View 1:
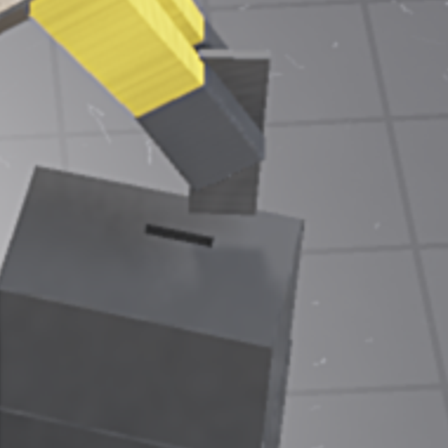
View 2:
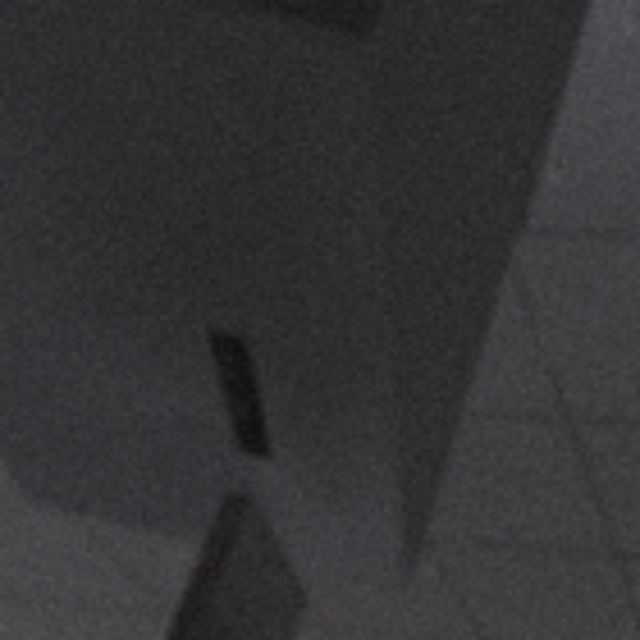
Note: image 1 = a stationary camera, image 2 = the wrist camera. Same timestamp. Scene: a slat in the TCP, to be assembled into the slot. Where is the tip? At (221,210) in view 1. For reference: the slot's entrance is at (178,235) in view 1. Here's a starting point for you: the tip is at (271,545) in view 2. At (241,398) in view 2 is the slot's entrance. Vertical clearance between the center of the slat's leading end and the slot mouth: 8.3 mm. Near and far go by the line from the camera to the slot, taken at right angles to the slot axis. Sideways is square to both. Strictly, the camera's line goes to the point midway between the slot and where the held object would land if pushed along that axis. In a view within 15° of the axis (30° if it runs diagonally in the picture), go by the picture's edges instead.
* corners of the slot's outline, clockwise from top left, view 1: (146,223), (214,237), (211,247), (143,233)
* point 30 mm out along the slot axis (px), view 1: (183,157)
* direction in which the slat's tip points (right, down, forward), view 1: [0.06, 0.65, 0.75]
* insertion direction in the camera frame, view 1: [0.05, 0.67, 0.74]
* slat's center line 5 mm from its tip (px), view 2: (253,591)
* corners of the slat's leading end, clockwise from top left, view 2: (226,489), (253,494), (311,595), (287,591)
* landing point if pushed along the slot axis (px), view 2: (297,472)
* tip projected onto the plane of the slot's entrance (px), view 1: (220,231)
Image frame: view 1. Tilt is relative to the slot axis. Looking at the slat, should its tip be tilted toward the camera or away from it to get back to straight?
toward
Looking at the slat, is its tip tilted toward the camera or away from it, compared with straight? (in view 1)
away
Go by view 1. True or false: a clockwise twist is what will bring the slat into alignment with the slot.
True
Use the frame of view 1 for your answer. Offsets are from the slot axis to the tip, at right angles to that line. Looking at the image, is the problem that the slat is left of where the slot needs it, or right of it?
It's right of it.
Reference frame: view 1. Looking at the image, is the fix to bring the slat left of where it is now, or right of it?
The fix is to bring it left.
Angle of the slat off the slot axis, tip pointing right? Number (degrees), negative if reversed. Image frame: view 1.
0
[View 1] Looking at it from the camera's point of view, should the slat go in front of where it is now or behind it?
front
